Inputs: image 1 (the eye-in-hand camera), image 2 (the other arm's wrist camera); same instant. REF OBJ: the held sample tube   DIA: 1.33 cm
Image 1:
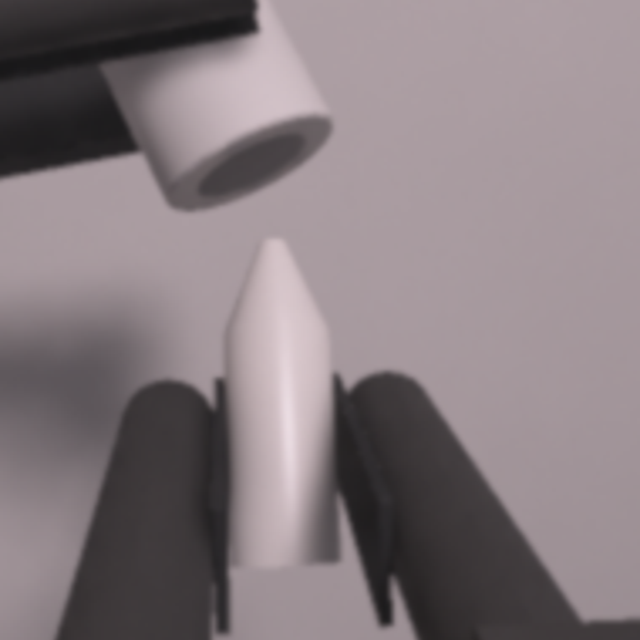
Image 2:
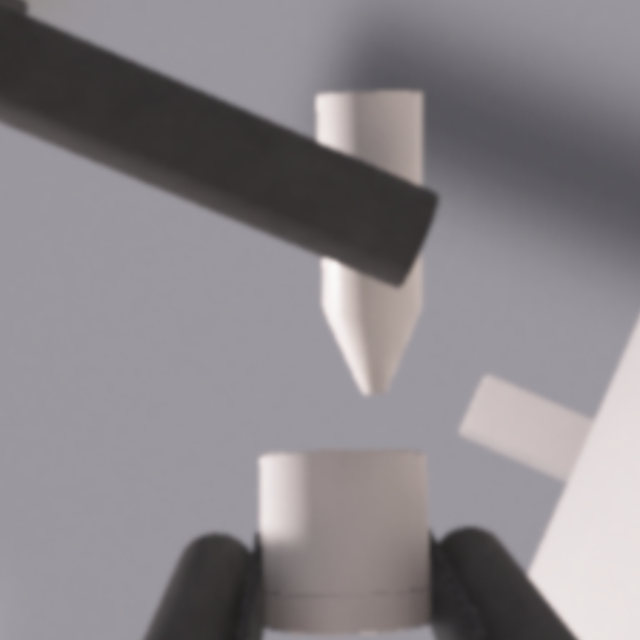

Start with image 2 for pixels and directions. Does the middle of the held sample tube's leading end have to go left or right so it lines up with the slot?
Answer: Left
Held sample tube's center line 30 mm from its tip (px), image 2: (370, 173)
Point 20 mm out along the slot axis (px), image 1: (322, 305)
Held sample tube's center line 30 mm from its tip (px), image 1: (282, 480)
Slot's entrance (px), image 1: (252, 166)
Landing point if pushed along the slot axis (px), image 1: (241, 182)
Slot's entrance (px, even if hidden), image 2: (343, 455)
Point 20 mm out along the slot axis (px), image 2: (339, 319)
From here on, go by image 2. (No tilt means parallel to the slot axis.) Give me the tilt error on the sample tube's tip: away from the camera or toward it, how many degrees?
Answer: Away from the camera, 23°
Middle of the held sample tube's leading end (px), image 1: (271, 242)
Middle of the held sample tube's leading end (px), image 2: (374, 391)
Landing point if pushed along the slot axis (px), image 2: (376, 453)
